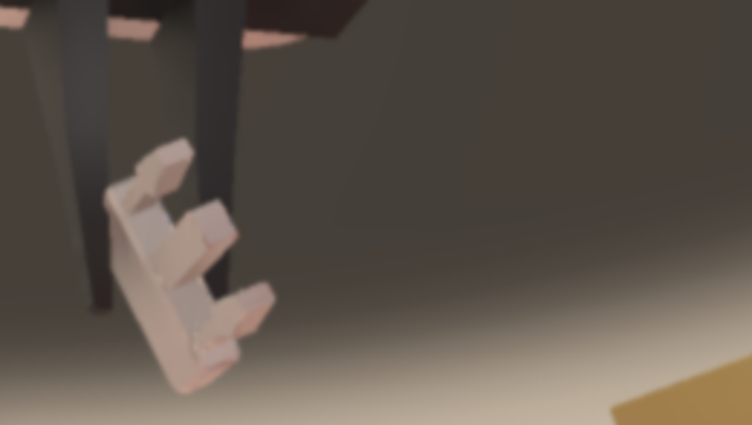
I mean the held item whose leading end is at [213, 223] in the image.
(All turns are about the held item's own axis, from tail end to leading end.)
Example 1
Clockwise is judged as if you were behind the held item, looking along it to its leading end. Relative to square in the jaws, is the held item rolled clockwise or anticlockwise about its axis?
Clockwise
